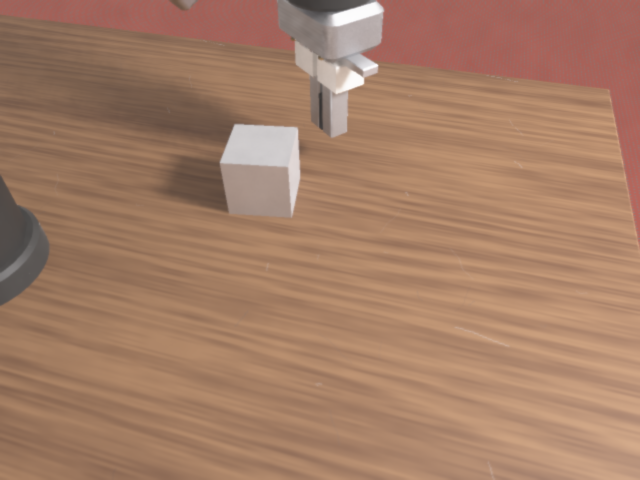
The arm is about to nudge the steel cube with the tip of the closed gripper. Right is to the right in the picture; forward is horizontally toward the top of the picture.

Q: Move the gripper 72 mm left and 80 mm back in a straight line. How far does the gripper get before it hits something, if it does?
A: About 28 mm
